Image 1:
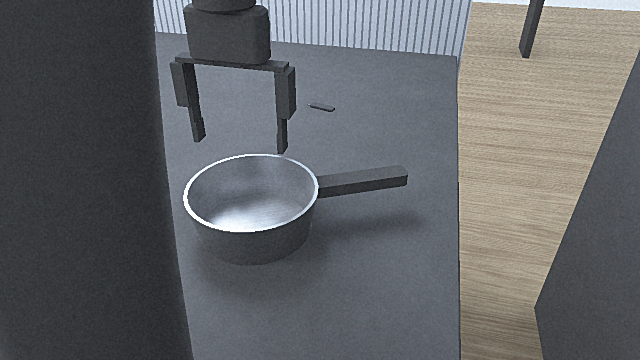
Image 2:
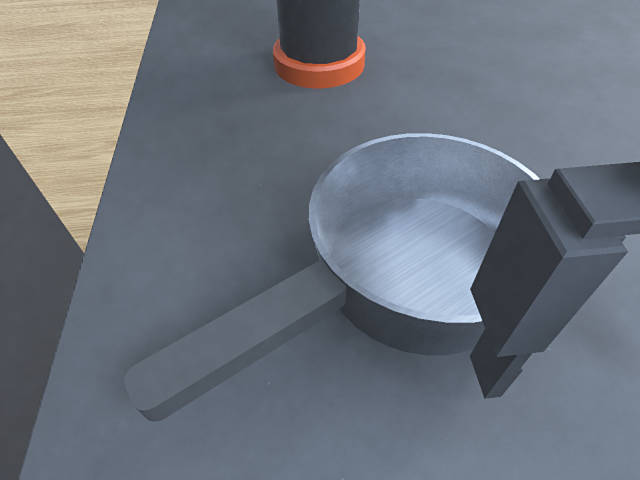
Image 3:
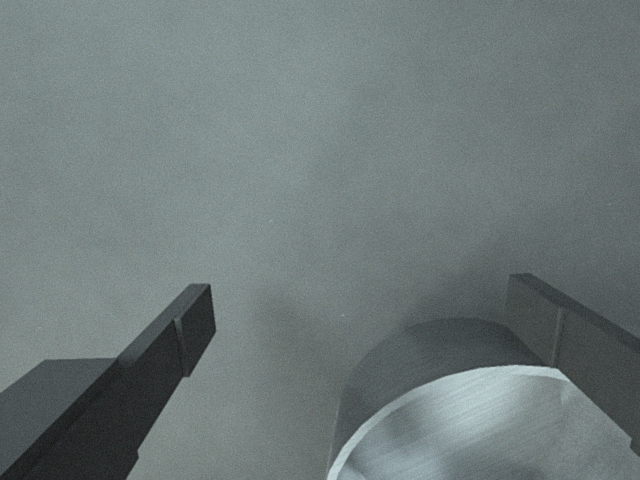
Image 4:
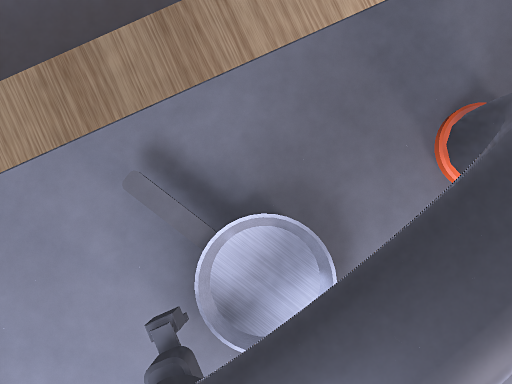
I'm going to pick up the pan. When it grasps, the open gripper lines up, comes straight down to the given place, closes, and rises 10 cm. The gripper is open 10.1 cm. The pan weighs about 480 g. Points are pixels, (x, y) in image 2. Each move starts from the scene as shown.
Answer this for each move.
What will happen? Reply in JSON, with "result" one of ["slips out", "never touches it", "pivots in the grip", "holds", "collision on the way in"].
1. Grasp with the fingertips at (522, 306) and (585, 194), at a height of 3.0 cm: {"result": "collision on the way in"}
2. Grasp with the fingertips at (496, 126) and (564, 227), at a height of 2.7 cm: {"result": "never touches it"}
